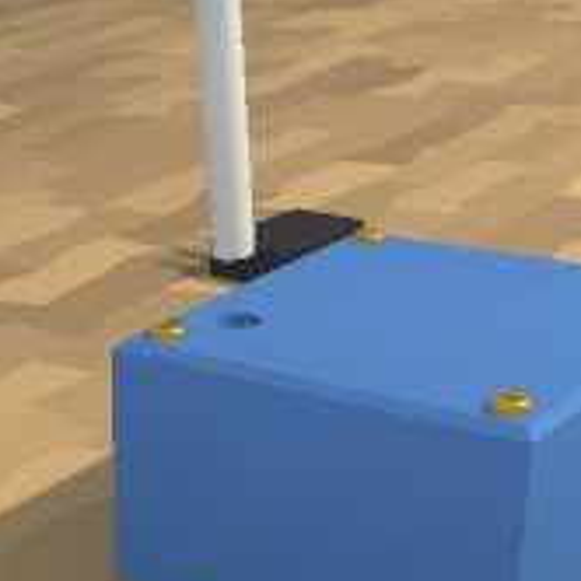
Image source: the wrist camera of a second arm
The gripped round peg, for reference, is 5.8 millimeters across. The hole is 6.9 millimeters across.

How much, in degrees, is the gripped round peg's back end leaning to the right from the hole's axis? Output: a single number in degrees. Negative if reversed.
-5
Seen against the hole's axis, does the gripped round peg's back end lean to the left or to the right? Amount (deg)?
5° left
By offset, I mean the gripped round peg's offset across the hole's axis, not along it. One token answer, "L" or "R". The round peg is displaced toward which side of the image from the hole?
L
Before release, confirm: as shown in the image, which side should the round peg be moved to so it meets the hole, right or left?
Right
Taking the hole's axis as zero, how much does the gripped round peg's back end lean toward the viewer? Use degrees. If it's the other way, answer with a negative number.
1
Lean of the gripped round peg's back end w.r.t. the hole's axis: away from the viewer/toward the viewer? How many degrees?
1° toward
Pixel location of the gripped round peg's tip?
(233, 253)
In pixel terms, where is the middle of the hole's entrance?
(237, 320)
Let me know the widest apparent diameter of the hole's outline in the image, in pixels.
49
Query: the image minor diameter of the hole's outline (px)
15
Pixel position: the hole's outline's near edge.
(237, 328)
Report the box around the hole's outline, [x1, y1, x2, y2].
[212, 312, 261, 328]
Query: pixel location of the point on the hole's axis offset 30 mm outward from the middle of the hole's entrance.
(242, 109)
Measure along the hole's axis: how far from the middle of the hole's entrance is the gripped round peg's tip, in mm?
10.0 mm
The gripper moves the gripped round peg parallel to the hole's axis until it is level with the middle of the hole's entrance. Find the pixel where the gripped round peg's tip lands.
(231, 321)
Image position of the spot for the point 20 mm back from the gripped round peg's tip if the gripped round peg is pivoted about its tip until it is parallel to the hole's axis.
(236, 110)
